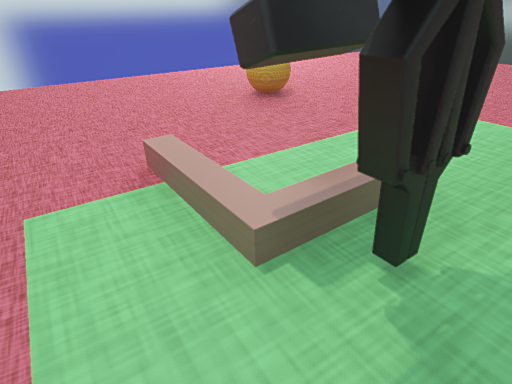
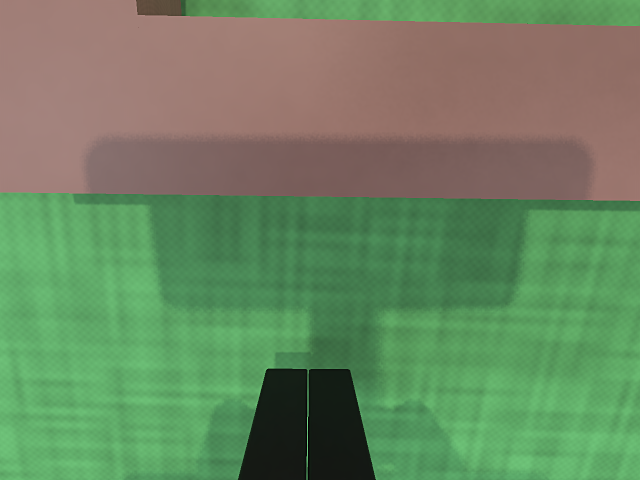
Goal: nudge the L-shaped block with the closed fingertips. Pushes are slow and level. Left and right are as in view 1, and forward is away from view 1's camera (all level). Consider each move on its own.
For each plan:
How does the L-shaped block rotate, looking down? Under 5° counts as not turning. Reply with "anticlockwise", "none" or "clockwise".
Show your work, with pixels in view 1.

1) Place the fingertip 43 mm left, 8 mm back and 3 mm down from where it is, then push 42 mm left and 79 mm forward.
Center of mass: (268, 185)
Path: (301, 271) to (221, 189)
Looking along the push, its line passes 29 mm left of the center of mass.
Pushing on the left turns it clockwise.
Answer: clockwise

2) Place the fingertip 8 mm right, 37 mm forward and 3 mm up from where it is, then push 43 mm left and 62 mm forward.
Center of mass: (268, 185)
Path: (385, 205) to (294, 162)
Looking along the push, its line passes 30 mm right of the center of mass.
Pushing on the right turns it counterclockwise.
Answer: anticlockwise

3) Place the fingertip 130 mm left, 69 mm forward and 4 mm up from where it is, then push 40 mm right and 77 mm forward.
Center of mass: (268, 185)
Path: (149, 183) to (222, 141)
Looking along the push, its line passes 65 mm left of the center of mass.
Pushing on the left turns it clockwise.
Answer: clockwise

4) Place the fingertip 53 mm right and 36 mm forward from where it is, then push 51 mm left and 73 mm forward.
Center of mass: (268, 185)
Path: (468, 208) to (343, 159)
Looking along the push, its line passes 66 mm right of the center of mass.
Pushing on the right turns it counterclockwise.
Answer: anticlockwise

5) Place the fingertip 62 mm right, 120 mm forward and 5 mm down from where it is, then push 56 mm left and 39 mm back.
Center of mass: (268, 185)
Path: (417, 157) to (359, 181)
Looking along the push, its line passes 29 mm left of the center of mass.
Pushing on the left turns it clockwise.
Answer: clockwise
